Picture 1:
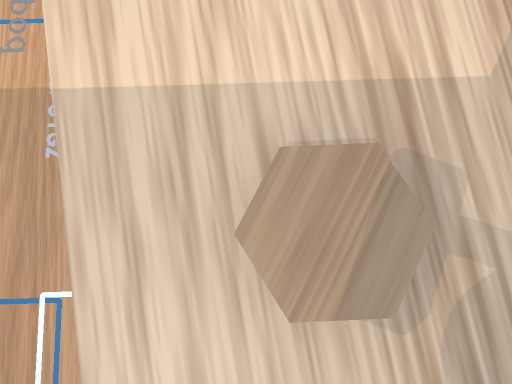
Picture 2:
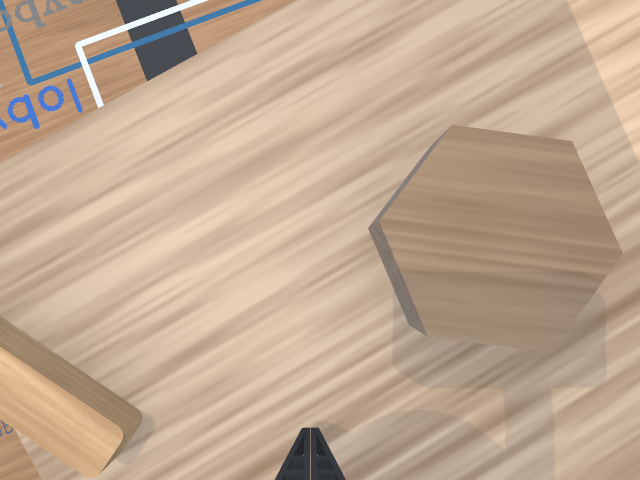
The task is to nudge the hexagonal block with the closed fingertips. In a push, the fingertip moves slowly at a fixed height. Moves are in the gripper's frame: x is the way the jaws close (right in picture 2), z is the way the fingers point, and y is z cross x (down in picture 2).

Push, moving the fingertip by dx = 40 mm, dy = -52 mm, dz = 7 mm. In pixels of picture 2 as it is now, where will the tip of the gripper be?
(425, 284)

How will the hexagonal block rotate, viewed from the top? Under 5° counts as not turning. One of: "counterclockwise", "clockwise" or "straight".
straight
